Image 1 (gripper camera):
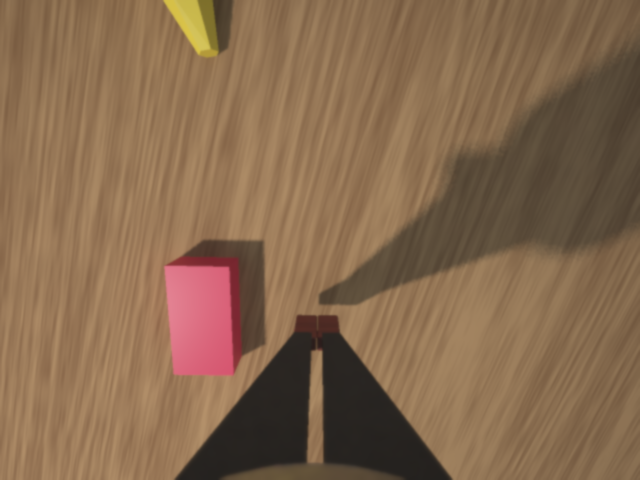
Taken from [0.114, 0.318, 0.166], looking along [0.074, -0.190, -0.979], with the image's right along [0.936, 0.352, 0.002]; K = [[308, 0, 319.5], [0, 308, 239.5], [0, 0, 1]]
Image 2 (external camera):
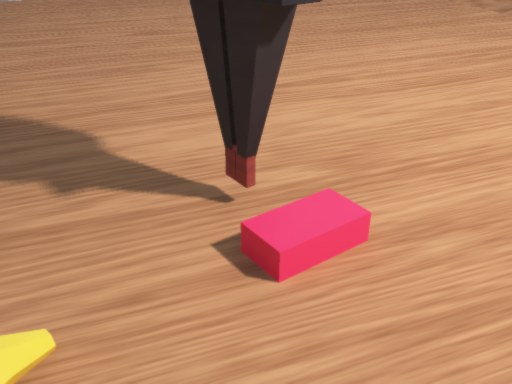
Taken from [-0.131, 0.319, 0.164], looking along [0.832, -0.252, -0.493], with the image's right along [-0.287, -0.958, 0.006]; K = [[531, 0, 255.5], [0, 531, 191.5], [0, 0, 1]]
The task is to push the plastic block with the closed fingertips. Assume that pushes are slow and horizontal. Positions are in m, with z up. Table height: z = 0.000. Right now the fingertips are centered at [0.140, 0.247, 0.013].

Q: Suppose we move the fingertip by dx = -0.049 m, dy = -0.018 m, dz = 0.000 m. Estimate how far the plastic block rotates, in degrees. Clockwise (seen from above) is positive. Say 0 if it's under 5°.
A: 0

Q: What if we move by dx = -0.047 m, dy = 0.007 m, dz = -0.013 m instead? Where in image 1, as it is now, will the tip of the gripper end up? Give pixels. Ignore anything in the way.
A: [242, 272]
